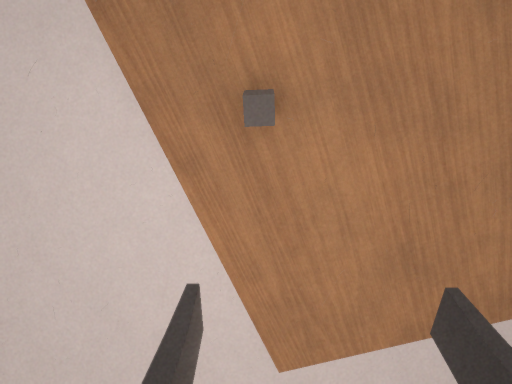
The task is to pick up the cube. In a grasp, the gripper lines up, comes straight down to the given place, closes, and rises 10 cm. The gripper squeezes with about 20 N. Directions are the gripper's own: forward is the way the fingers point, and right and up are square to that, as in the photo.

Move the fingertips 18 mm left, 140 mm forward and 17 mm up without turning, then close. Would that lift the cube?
No.
